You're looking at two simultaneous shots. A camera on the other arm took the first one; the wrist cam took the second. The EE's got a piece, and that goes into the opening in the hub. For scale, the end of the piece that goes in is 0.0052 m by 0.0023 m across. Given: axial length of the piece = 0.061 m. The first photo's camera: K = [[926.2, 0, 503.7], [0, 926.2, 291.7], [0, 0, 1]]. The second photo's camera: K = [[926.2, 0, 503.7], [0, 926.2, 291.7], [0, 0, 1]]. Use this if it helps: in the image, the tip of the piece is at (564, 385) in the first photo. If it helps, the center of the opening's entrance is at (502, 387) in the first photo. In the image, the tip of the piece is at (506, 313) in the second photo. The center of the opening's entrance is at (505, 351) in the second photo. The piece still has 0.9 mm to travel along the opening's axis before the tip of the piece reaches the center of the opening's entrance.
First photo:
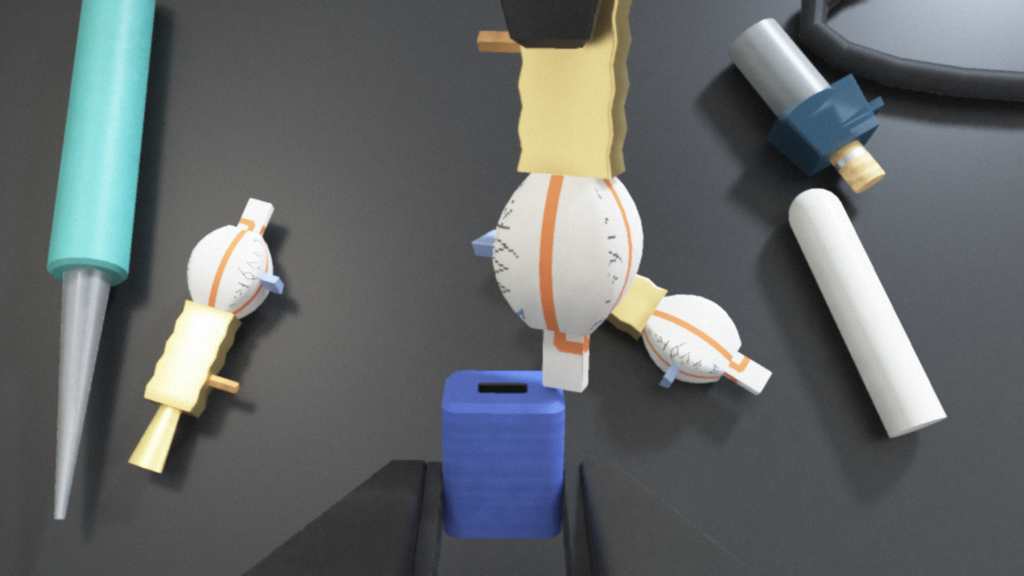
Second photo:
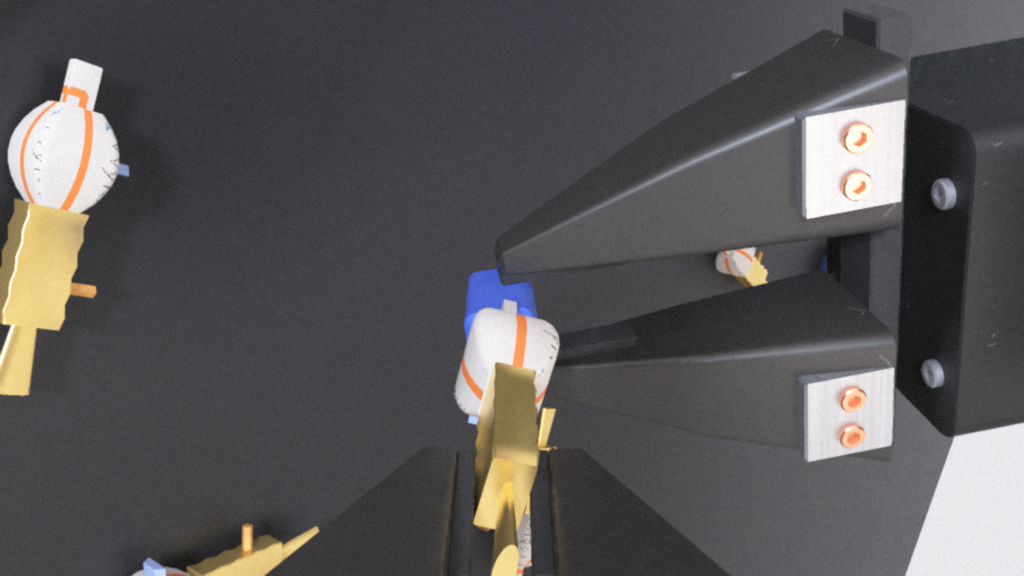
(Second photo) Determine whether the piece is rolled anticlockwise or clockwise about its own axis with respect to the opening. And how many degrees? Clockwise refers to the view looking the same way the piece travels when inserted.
23° clockwise

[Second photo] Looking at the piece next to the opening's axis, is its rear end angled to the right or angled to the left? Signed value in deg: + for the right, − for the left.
0

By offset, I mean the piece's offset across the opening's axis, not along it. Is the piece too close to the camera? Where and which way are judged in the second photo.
Yes.

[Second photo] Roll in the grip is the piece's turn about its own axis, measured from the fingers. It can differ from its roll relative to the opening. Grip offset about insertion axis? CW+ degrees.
+14°

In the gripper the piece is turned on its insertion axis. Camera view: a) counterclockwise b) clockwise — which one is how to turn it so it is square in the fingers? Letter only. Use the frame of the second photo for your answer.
a
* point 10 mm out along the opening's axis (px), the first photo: (503, 312)
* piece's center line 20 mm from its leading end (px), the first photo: (569, 227)
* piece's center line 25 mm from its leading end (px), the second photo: (506, 392)
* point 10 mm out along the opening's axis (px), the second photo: (505, 381)
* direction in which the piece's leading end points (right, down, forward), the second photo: [0.01, -0.44, 0.90]
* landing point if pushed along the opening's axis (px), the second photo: (506, 311)
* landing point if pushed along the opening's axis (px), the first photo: (564, 392)
